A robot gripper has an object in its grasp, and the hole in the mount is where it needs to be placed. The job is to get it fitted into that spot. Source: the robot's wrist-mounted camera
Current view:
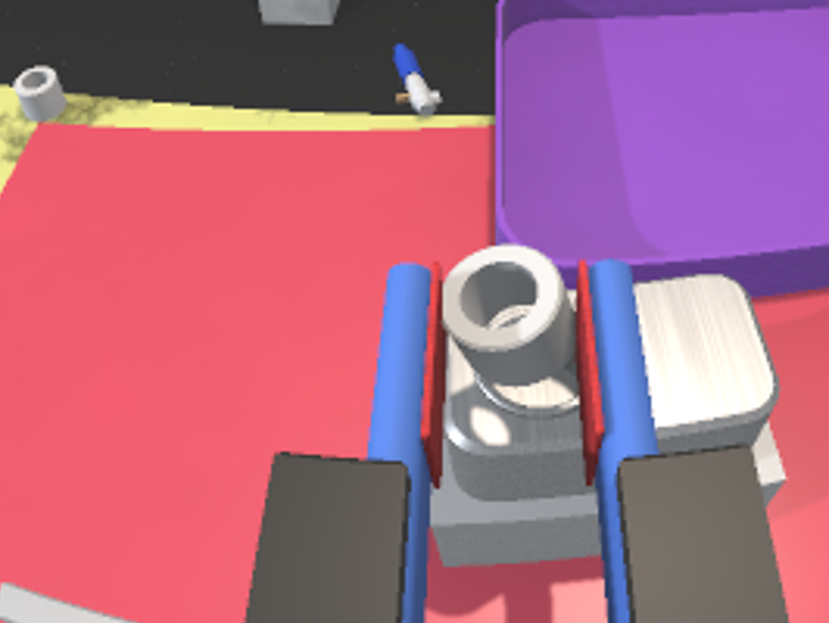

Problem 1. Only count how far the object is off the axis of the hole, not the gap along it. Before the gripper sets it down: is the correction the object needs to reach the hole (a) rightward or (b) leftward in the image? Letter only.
a
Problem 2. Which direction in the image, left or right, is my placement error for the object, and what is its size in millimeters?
Left, 4 mm
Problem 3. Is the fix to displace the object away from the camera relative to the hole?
Yes
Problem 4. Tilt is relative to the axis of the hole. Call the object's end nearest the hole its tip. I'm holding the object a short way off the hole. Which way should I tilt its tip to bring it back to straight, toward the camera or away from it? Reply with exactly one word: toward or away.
toward
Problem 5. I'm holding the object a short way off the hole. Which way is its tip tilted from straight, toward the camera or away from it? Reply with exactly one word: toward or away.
away
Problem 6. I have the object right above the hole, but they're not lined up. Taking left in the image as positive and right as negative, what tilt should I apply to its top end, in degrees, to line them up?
-12.9°
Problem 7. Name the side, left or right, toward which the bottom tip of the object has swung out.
right
